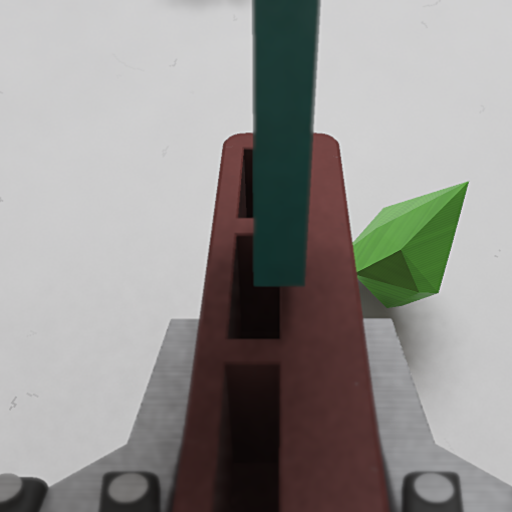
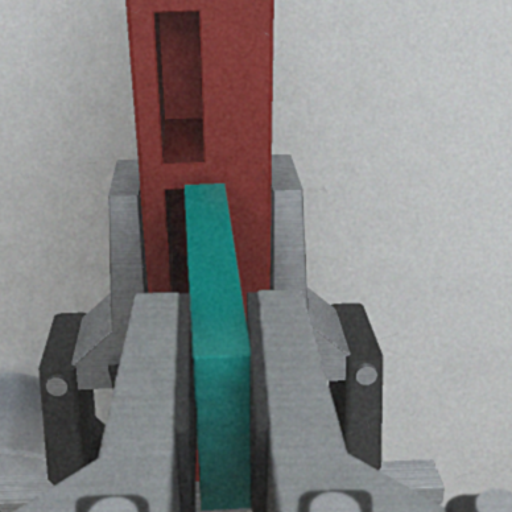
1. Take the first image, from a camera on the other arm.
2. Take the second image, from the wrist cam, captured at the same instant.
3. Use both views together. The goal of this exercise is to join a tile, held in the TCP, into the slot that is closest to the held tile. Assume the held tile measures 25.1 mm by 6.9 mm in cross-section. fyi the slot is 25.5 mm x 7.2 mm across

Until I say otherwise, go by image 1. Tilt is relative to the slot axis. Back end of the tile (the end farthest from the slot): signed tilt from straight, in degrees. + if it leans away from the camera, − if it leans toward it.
3°
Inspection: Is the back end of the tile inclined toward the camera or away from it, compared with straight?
The back end is inclined 3° away from the camera.
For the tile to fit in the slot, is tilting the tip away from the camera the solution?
Yes
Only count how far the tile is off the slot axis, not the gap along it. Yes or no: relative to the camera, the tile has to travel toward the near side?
Yes
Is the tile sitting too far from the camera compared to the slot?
Yes
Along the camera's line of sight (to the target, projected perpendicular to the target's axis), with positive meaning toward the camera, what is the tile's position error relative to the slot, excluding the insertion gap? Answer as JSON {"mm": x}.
{"mm": -3.3}
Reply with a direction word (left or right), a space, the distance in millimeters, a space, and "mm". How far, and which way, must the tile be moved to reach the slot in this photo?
left 3.6 mm
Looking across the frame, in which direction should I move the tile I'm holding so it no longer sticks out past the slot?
To the left.
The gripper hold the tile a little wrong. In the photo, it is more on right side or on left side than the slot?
Right side
